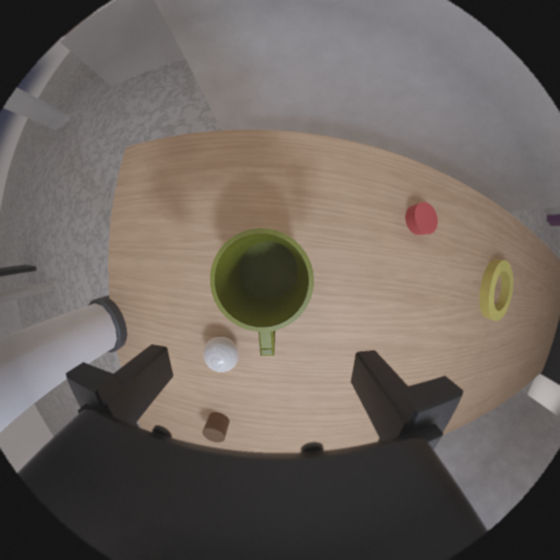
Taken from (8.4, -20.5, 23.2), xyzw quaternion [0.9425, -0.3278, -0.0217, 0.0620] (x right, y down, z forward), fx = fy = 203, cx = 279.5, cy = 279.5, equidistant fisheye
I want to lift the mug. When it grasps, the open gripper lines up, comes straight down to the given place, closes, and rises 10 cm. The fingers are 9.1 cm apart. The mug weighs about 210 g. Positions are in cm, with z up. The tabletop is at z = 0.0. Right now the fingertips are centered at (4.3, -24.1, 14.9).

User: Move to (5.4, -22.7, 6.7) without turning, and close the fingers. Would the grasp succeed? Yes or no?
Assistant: Yes

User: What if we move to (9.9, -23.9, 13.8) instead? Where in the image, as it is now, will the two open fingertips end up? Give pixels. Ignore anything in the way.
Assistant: (251, 288) and (419, 288)

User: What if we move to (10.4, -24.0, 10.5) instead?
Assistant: (266, 275) and (396, 277)

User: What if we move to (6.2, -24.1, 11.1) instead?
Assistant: (217, 319) and (356, 319)

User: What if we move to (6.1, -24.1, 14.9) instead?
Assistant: (192, 344) and (380, 344)

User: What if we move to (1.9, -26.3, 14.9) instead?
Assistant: (177, 404) and (334, 412)

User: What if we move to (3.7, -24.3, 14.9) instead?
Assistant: (169, 368) and (344, 376)

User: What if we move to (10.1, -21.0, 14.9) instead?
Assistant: (210, 237) and (409, 243)

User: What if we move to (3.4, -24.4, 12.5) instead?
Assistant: (184, 353) and (329, 358)
